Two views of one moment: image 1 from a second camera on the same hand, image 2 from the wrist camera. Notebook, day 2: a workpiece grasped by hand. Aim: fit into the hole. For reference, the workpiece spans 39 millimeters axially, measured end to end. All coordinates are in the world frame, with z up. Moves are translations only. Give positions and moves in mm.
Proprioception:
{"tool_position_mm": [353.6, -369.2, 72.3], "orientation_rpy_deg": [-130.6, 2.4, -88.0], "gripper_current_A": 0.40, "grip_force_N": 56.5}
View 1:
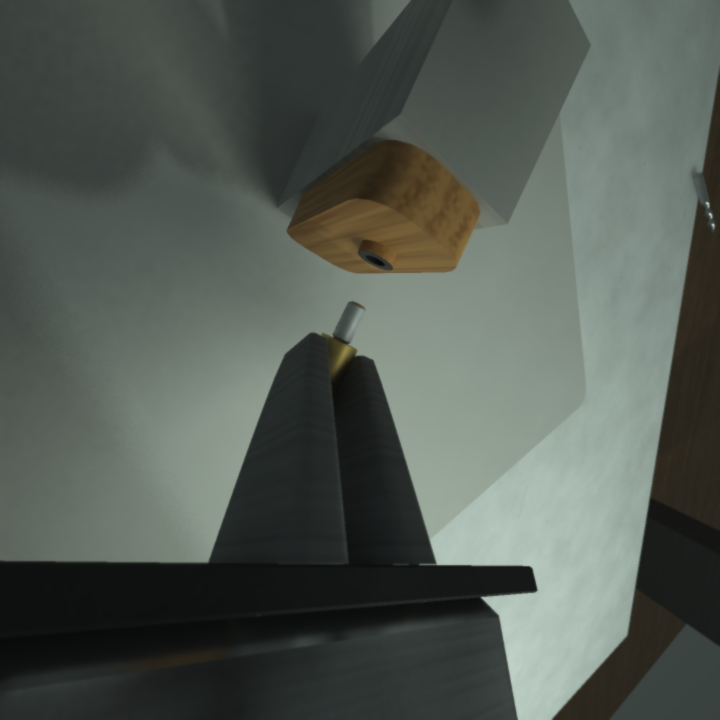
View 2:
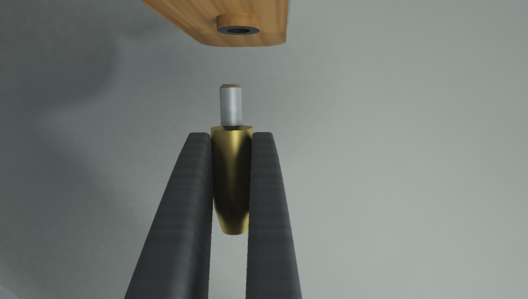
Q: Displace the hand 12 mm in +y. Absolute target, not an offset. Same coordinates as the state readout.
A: [353.6, -357.2, 72.3]
